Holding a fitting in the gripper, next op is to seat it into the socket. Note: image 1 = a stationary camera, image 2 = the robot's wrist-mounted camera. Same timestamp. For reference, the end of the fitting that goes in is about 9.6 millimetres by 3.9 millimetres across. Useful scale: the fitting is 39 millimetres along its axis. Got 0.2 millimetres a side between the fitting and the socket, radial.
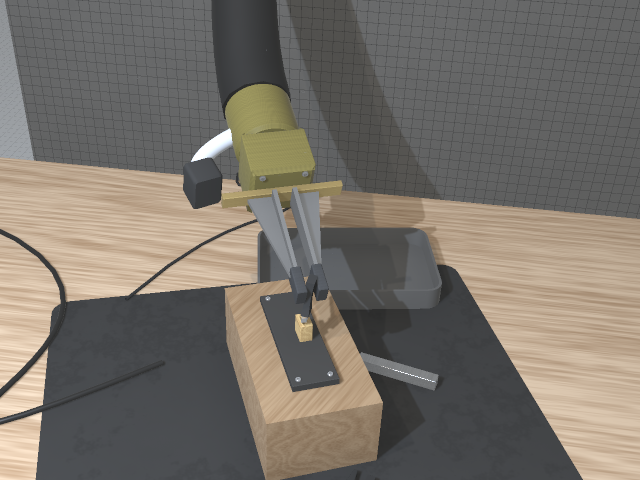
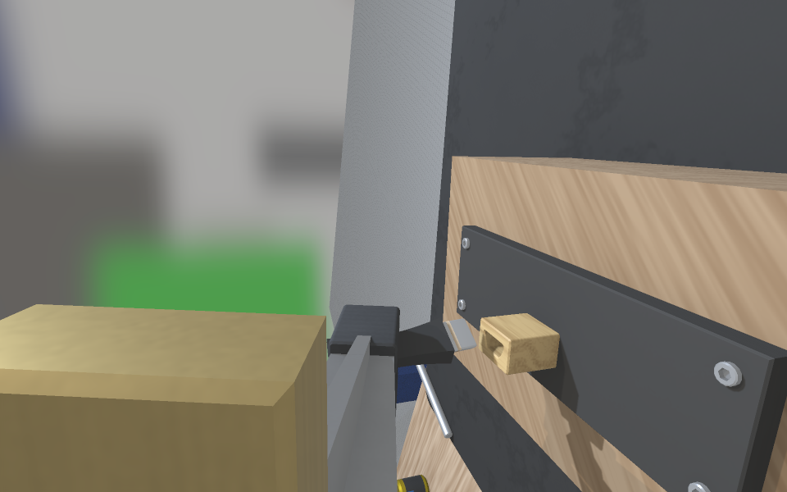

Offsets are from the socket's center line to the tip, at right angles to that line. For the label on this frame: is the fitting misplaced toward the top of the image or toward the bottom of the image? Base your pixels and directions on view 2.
Top
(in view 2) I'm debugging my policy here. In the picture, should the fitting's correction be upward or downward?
Downward
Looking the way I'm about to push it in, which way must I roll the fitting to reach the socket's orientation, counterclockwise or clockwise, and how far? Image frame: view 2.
Counterclockwise, 29°.
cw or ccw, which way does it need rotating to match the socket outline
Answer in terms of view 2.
ccw
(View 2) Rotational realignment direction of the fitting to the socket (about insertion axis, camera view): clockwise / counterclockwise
counterclockwise
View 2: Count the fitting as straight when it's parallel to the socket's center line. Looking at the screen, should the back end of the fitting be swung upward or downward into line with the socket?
upward
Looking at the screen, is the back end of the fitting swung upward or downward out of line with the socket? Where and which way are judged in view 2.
downward
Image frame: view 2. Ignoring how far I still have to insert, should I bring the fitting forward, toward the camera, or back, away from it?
I should bring it forward.
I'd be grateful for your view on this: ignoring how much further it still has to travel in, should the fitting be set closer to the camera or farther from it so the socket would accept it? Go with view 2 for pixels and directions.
closer
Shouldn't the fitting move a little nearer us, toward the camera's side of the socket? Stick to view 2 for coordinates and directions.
Yes
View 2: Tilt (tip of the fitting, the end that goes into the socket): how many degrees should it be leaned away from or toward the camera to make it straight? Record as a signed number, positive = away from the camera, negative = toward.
5°
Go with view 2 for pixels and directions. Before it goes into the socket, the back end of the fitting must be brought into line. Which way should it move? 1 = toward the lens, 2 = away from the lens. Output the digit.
1
